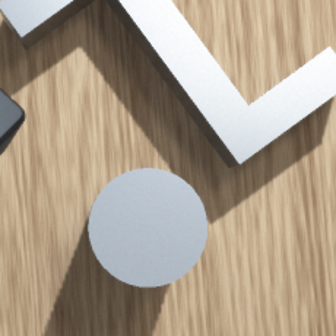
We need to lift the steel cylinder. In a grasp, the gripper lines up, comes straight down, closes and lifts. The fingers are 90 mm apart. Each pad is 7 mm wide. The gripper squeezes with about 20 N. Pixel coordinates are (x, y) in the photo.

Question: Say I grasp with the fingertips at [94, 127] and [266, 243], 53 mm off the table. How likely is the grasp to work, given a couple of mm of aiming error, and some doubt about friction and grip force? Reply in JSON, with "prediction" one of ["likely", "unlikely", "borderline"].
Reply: {"prediction": "unlikely"}
